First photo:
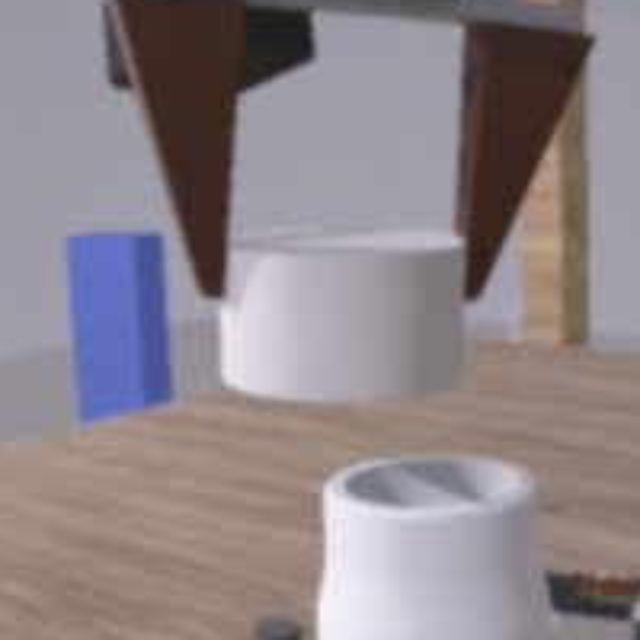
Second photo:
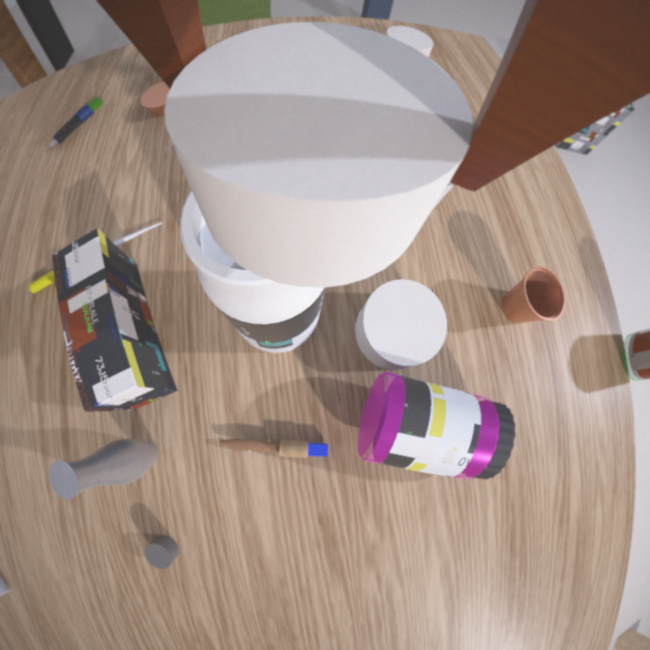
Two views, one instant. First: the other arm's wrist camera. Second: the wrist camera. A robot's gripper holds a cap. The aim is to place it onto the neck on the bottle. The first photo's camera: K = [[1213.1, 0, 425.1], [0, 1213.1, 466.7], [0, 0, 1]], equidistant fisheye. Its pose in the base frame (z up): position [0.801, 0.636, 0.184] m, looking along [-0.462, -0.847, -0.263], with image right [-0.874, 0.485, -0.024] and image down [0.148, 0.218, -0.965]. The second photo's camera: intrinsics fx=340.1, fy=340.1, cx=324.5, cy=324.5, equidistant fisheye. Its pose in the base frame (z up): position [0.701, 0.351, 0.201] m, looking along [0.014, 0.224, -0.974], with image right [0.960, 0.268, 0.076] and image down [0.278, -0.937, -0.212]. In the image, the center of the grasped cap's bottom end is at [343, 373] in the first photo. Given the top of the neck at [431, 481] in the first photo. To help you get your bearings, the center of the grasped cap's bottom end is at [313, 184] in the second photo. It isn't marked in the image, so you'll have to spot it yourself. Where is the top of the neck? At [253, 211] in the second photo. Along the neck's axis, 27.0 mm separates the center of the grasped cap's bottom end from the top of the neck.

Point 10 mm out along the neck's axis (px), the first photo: [430, 439]
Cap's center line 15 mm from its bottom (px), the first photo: [342, 306]
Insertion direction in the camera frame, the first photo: [0.02, 0.96, 0.26]
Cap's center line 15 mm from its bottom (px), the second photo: [317, 139]
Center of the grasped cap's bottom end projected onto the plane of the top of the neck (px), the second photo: [309, 236]
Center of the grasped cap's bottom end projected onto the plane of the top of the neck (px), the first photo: [347, 491]
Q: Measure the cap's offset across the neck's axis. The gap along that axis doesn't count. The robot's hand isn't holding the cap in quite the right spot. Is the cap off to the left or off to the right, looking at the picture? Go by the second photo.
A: It's off to the right.
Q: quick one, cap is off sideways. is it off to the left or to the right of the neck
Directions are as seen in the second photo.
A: to the right
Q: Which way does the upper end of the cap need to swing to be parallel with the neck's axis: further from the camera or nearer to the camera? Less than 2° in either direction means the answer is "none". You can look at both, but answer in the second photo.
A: Nearer
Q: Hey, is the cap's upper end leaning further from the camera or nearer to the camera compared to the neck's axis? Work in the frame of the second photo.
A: Further
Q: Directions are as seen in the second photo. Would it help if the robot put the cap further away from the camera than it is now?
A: Yes
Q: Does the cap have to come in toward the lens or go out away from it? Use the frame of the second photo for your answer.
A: out
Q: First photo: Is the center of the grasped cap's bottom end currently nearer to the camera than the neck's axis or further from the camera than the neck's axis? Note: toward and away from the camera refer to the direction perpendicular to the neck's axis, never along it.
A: Nearer
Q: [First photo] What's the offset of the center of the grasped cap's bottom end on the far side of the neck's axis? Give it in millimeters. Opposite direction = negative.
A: -5.7
